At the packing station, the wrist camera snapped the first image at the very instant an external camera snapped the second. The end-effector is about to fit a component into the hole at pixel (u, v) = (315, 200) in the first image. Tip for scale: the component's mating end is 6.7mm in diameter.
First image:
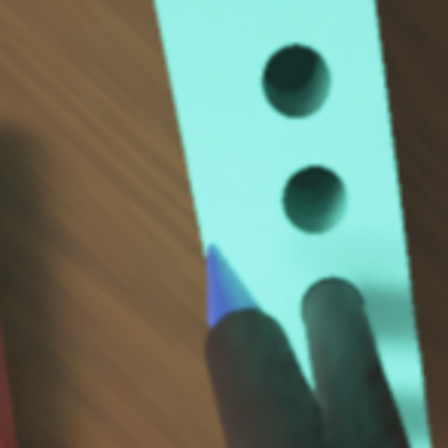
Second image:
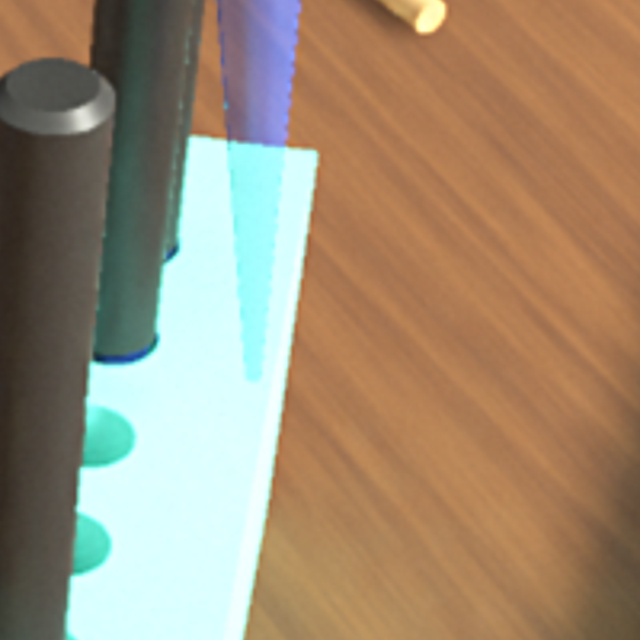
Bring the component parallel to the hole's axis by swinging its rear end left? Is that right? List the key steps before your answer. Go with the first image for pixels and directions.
Leading end at (212,248)
50 mm back along its center line: (260,388)
If it were straight, that would be at (195,367)
The difference has a component of 63.7 px right
At about 11.92 px/mm, that's 63.7 / 11.92 = 5.3 mm
Its rear end leans asin(5.3 / 50) = 6° that way, so its leading end points left
=> Yes
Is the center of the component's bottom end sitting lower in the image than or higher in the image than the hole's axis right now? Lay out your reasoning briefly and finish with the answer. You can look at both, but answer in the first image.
Leading end at (212,248), hole at (315,200)
Gap along the axis ≈ 6.9 mm
Pushed straight in, it lands at (214,237)
Its miss has a component of 36.2 px down in the image
Scale that way ≈ 8.27 px/mm
Offset = 36.2 / 8.27 = 4.4 mm
=> Lower
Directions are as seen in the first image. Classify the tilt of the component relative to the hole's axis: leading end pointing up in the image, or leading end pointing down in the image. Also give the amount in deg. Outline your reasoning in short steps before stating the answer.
Leading end at (212,248)
50 mm back along its center line: (260,388)
If it were straight, that would be at (195,367)
The difference has a component of 22.9 px down in the image
At about 11.55 px/mm, that's 22.9 / 11.55 = 2.0 mm
Its rear end leans asin(2.0 / 50) = 2° that way, so its leading end points up in the image
=> Up, 2°
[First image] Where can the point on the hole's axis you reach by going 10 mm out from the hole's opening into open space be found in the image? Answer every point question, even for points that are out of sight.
(318,214)
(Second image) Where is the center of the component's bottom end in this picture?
(253,378)
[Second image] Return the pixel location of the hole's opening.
(87,436)
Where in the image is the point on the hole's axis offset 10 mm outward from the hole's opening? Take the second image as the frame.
(95,345)
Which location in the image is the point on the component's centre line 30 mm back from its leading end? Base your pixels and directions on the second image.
(257,64)
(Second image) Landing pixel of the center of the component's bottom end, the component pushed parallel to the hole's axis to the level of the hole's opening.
(244,440)
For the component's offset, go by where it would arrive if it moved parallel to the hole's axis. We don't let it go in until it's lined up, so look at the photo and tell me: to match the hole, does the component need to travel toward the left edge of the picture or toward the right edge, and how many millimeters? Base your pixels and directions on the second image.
Toward the left edge, 13.3 mm
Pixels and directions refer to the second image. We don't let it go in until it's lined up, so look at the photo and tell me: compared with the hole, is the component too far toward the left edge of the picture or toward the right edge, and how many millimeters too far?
Toward the right edge, 13.3 mm
